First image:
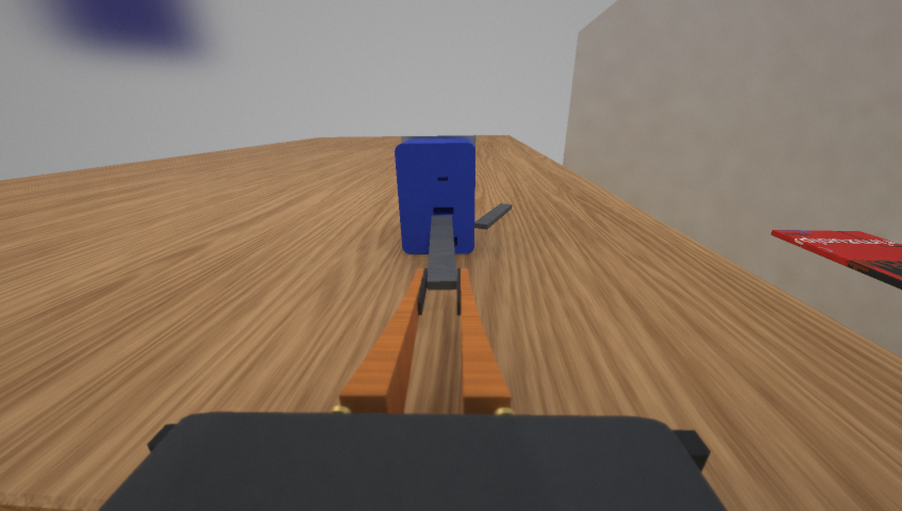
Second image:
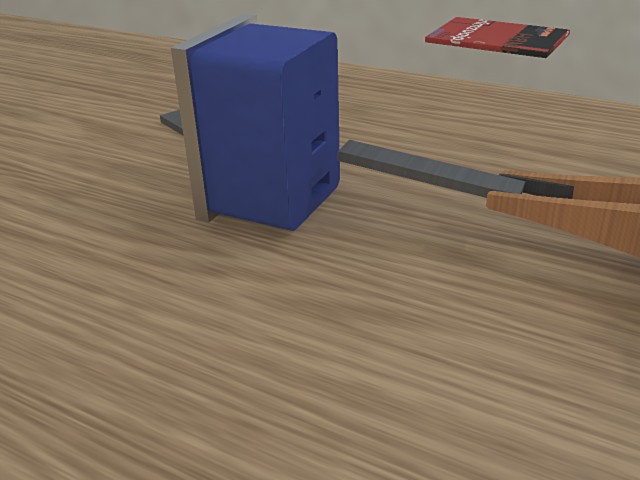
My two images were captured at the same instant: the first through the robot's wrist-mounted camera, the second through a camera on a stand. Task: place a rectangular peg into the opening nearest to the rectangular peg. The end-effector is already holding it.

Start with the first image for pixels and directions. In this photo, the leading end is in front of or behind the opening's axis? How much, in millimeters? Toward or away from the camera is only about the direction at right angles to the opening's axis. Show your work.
The first image: leading end at (441, 218), opening at (443, 211)
The second image: leading end at (343, 149), opening at (319, 142)
Let g be the gap along the axis, d the offset away from the first image's camera, and s the offset to the right in the first image
s ≈ -0.3 mm
In the first image it looks 4.9 mm out along the axis: 0.27 g + 0.96 d = 4.9
In the second image it looks 11.3 mm out along the axis: 0.91 g + 0.12 d + 0.4 s = 11.3
Solving: g = 12.3 mm, d = 1.6 mm
So: Behind, 1.6 mm
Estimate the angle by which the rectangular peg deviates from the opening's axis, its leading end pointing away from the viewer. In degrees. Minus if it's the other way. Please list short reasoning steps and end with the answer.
Leading end at (441, 218)
50 mm back along its center line: (441, 254)
If it were straight, that would be at (437, 246)
The difference has a component of 7.2 px away from the viewer
At about 1.74 px/mm, that's 7.2 / 1.74 = 4.1 mm
Its back end leans asin(4.1 / 50) = 5° that way, so its leading end points toward the viewer
So: -5
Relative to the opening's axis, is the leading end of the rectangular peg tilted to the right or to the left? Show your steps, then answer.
Leading end at (441, 218)
50 mm back along its center line: (441, 254)
If it were straight, that would be at (437, 246)
The difference has a component of 5.6 px to the right
At about 1.89 px/mm, that's 5.6 / 1.89 = 3.0 mm
Its back end leans asin(3.0 / 50) = 3° that way, so its leading end points to the left
So: Left
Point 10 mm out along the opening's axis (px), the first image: (442, 215)
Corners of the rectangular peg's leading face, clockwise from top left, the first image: (431, 215), (451, 215), (451, 221), (431, 222)
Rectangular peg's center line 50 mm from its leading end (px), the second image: (450, 176)
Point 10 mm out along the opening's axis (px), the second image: (338, 145)
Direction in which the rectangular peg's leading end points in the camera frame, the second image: [-0.91, -0.26, 0.31]
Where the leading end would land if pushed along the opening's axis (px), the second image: (318, 145)
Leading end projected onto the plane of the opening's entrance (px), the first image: (442, 213)
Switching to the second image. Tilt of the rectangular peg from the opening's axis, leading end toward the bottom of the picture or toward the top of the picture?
Up
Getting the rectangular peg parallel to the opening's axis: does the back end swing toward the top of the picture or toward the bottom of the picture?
Up
